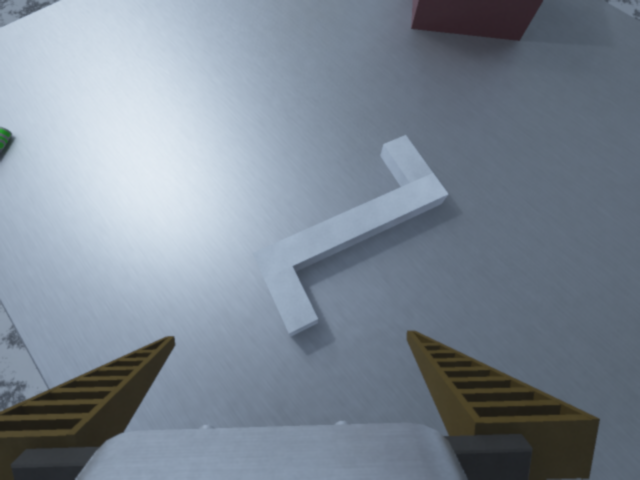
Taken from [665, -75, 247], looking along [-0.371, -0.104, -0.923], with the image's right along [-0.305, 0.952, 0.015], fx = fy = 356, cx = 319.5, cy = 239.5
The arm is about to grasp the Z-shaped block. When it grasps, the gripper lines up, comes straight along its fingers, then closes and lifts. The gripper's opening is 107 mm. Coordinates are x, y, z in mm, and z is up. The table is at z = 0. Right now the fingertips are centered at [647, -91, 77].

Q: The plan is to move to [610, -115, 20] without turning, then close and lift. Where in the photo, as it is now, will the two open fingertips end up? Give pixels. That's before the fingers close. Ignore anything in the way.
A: [199, 283] and [362, 279]

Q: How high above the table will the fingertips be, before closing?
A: 20 mm

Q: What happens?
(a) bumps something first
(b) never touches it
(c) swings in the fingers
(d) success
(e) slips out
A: b

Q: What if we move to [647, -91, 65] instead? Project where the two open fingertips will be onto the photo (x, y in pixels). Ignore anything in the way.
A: [183, 343] and [401, 338]

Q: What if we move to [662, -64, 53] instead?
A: [227, 392] and [441, 387]

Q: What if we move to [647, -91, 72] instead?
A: [178, 341] and [404, 336]

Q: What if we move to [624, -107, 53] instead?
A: [184, 294] and [378, 290]
